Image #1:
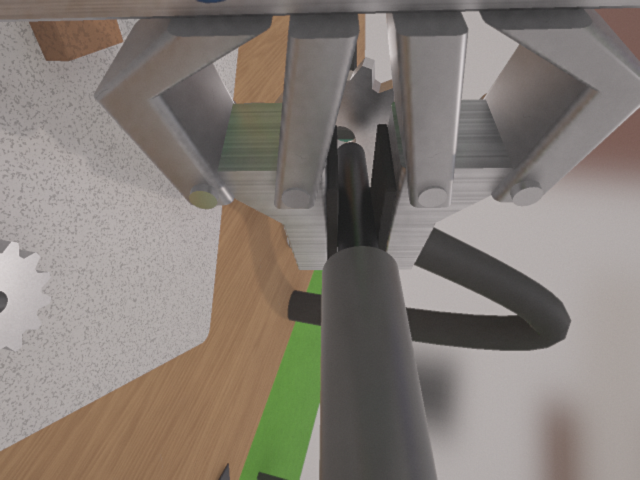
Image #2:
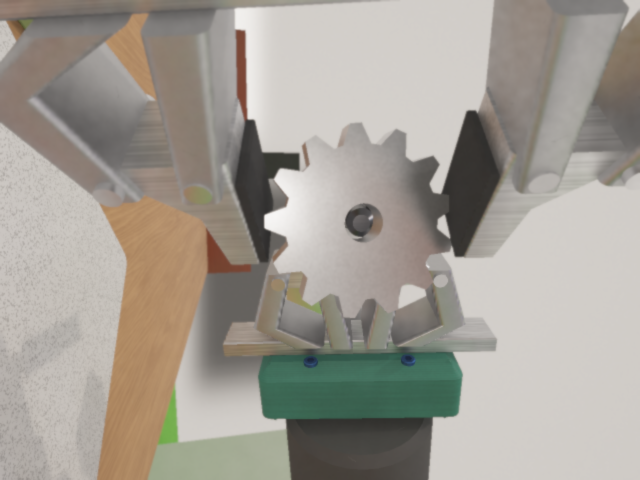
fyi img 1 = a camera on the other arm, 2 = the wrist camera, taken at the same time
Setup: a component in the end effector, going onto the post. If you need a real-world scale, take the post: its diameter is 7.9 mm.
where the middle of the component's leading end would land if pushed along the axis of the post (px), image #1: (341, 158)
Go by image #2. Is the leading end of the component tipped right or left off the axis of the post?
left
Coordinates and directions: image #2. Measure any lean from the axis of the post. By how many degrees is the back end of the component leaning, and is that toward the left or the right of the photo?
11°, toward the right.
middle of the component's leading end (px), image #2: (355, 220)
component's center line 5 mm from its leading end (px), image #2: (360, 222)
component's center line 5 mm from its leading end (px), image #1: (343, 132)
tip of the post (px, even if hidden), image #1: (349, 152)
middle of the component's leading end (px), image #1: (341, 140)
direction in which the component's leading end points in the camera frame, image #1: [-0.20, 0.64, -0.74]
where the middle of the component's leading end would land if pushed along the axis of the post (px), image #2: (353, 216)
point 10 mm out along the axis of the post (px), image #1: (348, 135)
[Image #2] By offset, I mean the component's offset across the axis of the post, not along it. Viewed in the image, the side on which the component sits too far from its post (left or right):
Left
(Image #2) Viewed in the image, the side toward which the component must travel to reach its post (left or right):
Right
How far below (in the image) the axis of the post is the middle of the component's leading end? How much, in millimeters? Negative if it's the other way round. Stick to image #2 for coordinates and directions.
-1.7
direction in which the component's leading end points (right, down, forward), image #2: [-0.15, -0.11, 0.98]
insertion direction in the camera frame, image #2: [0.03, -0.14, 0.99]
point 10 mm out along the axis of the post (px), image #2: (364, 227)
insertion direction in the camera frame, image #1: [-0.01, 0.67, -0.75]
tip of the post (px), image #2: (361, 223)
